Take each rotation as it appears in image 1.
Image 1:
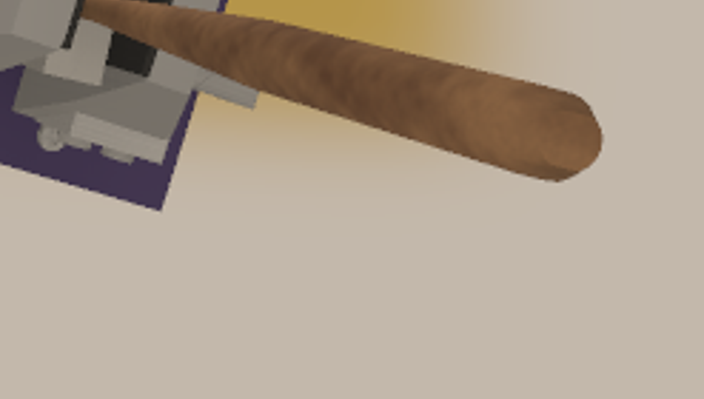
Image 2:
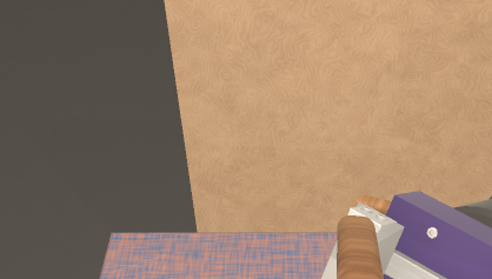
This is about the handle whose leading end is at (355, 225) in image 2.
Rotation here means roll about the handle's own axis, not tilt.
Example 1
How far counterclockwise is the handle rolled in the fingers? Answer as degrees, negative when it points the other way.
+5
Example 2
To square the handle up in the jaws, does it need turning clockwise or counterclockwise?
clockwise
